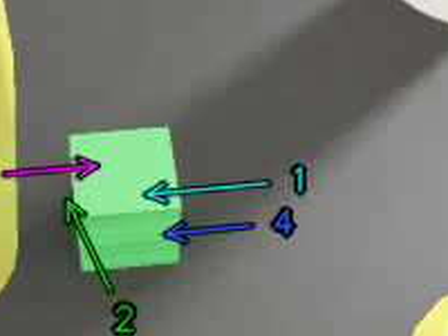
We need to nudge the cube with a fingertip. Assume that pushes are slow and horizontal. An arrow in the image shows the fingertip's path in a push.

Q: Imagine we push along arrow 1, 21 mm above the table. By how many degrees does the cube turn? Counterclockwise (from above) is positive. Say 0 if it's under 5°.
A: 0
